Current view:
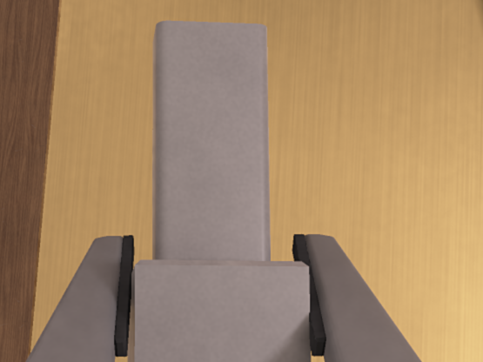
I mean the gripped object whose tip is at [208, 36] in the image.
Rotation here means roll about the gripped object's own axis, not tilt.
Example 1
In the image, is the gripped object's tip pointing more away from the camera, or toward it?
Away

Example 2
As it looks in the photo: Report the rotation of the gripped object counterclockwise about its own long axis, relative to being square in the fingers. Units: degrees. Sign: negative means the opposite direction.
-6

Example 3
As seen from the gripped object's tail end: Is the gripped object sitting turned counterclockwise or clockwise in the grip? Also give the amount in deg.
Clockwise, 6°
